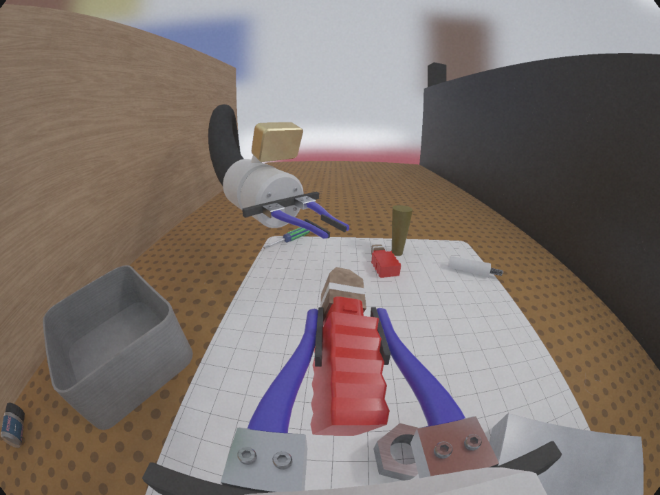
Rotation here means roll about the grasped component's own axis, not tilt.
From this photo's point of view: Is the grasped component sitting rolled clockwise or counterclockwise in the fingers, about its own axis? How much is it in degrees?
clockwise, 15°
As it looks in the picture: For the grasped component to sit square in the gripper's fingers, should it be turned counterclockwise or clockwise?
counterclockwise
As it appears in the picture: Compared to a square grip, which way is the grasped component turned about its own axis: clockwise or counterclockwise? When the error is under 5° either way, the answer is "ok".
clockwise
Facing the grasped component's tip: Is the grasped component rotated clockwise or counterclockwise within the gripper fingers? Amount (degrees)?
counterclockwise, 15°
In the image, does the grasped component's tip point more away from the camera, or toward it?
away
